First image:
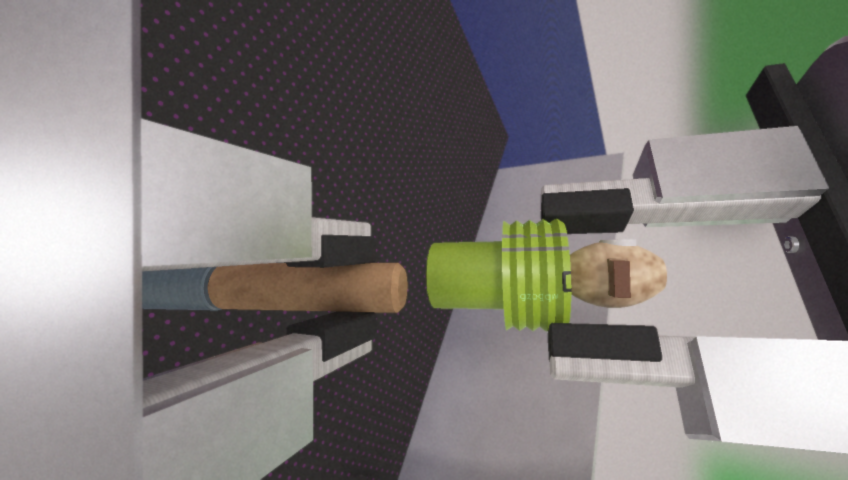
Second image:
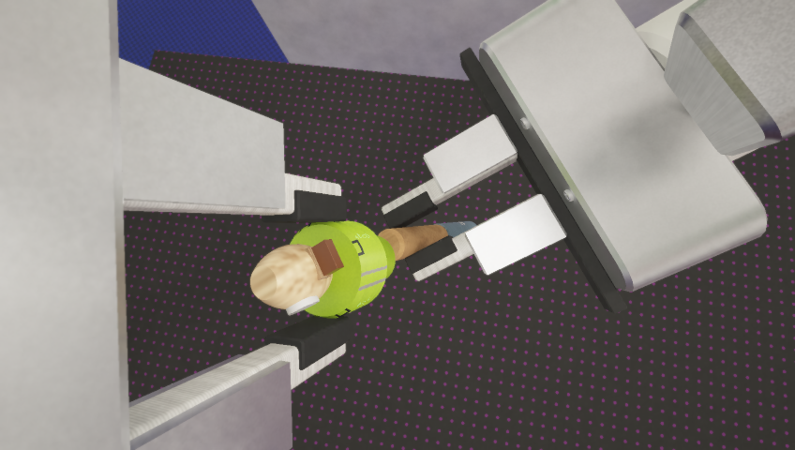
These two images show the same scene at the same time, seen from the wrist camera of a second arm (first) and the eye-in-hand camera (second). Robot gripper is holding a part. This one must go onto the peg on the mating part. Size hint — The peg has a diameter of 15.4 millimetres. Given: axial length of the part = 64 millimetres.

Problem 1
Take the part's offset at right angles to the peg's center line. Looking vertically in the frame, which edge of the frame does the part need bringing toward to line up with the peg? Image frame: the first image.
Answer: The bottom edge
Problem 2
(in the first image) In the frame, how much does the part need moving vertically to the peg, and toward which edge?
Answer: 3.9 mm, toward the bottom edge
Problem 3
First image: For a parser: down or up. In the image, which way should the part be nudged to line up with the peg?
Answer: down
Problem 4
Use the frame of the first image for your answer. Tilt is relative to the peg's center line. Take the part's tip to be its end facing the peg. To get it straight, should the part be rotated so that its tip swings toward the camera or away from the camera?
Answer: Toward the camera
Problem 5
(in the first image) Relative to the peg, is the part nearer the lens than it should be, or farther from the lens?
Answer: Farther
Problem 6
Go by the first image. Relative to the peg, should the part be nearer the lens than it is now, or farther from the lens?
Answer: Nearer
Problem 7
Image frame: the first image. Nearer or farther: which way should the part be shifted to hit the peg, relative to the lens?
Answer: Nearer
